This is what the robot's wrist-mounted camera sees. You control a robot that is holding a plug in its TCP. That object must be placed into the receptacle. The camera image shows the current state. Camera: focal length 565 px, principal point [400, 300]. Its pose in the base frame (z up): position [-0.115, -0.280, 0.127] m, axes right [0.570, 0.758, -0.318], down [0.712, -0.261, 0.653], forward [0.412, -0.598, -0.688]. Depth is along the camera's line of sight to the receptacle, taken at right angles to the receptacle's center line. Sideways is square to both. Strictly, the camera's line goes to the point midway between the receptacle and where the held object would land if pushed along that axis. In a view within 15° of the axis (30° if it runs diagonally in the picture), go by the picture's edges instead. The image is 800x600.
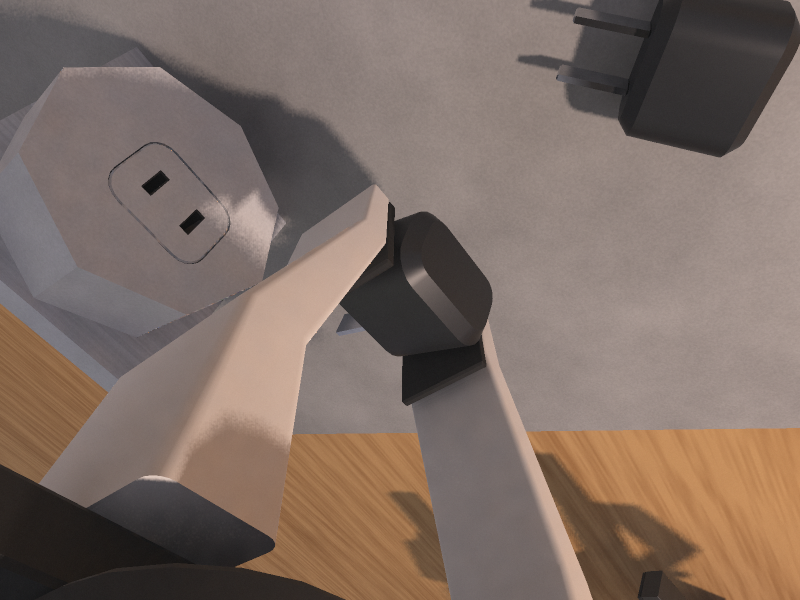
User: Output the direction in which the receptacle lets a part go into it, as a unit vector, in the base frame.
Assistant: [0.00, -1.00, 0.00]
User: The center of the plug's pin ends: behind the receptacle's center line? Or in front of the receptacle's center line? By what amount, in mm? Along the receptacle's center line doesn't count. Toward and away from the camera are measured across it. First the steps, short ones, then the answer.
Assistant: Tip at [325, 310], receptacle at [174, 202]
Gap along the axis ≈ 19.2 mm
Pushed straight in, it lands at [279, 327]
Its miss has a component of 29.8 px away from the viewer
Scale that way ≈ 2.97 px/mm
Offset = 29.8 / 2.97 = 10.0 mm
=> 10.0 mm behind
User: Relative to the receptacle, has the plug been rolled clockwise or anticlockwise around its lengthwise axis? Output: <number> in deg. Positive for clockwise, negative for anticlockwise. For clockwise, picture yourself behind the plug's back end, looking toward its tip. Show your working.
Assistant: Across its tip, its midline runs from [307, 293] to [342, 326]
Matched to the receptacle, that would run from [308, 290] to [341, 329]
So it's rolled about 7° anticlockwise
=> -7
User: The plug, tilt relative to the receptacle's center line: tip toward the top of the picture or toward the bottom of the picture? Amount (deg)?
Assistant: 4° up
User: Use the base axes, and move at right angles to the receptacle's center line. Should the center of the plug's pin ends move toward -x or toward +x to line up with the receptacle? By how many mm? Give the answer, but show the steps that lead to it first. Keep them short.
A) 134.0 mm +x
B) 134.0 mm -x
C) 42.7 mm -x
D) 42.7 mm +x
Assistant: Move toward the bottom of the picture ≈ -41.8 mm, along [0.95, 0.00, 0.30]
Move away from the viewer ≈ -10.0 mm, along [0.30, 0.00, -0.95]
x: -41.8 × 0.95 + -10.0 × 0.3 = -42.7 mm
=> C
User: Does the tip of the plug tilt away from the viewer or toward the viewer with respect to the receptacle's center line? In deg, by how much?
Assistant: 4° away
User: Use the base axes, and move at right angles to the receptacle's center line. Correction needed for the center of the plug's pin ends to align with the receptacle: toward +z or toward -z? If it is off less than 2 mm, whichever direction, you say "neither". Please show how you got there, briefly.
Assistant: Move toward the bottom of the picture ≈ -41.8 mm, along [0.95, 0.00, 0.30]
Move away from the viewer ≈ -10.0 mm, along [0.30, 0.00, -0.95]
z: -41.8 × 0.3 + -10.0 × -0.95 = -3.0 mm
=> -z
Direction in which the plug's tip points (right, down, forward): [-0.75, 0.18, 0.64]
